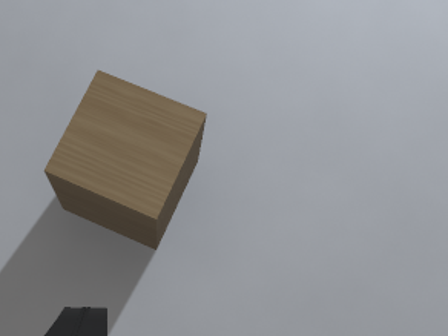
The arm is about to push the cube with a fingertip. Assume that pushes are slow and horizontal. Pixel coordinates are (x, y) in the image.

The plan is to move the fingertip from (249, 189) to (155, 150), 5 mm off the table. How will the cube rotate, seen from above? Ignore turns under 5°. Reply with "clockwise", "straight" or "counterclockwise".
counterclockwise
